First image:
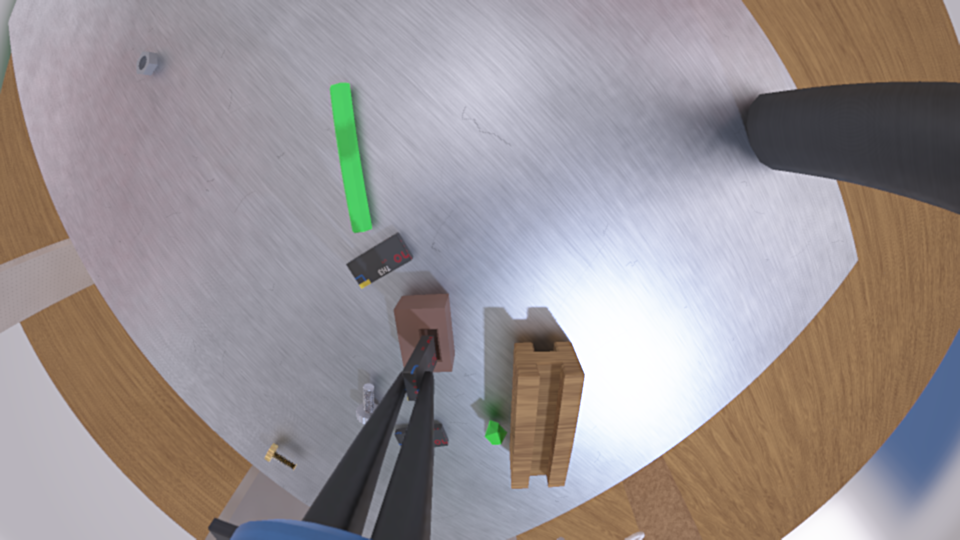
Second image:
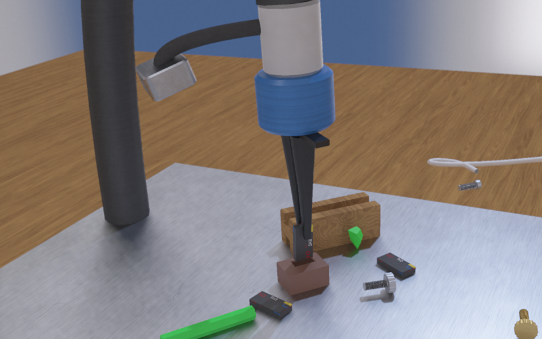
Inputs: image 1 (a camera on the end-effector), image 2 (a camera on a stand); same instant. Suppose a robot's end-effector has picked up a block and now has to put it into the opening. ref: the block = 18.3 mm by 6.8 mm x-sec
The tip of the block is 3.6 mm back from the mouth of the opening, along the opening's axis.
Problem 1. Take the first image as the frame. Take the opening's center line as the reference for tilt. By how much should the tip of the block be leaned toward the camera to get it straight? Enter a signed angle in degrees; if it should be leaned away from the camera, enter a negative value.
-2°
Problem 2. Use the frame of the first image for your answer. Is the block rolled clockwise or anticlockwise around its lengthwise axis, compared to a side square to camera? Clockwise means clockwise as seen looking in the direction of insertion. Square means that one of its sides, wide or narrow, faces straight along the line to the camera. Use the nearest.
Anticlockwise
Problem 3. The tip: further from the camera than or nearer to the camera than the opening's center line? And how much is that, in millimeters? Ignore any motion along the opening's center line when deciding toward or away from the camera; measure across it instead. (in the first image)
0 mm
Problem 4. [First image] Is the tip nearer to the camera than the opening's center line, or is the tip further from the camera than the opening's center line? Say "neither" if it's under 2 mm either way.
neither
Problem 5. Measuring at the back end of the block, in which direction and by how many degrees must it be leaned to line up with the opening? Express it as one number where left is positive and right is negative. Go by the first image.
-5°
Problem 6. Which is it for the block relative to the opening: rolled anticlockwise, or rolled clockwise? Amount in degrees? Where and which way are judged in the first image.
0 degrees
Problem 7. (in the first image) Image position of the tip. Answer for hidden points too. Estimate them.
(429, 348)
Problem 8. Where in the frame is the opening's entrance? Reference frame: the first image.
(430, 345)
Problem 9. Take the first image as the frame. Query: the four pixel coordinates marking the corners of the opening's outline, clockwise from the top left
(420, 330), (436, 329), (440, 360), (424, 360)
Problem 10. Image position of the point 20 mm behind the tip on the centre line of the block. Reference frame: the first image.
(420, 367)
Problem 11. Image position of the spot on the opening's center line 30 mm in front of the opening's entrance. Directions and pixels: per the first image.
(422, 373)
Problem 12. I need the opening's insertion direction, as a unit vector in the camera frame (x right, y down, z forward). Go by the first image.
[0.02, -0.30, 0.95]
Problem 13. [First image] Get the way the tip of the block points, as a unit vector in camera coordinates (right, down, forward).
[0.12, -0.30, 0.95]
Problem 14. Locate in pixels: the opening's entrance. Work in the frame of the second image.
(303, 261)
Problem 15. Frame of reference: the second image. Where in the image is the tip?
(303, 258)
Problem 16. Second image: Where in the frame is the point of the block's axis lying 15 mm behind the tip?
(302, 245)
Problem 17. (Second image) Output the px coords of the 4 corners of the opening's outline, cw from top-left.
(291, 261), (310, 256), (314, 260), (295, 266)
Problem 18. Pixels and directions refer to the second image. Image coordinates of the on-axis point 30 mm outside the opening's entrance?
(301, 234)
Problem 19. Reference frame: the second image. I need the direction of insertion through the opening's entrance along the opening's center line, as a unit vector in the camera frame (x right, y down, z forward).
[0.06, 0.92, 0.38]
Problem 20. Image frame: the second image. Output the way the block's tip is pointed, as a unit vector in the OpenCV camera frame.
[0.03, 0.89, 0.46]
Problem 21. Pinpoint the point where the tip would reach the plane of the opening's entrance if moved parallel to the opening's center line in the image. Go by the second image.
(303, 261)
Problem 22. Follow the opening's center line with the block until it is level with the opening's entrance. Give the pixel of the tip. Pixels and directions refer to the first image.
(430, 345)
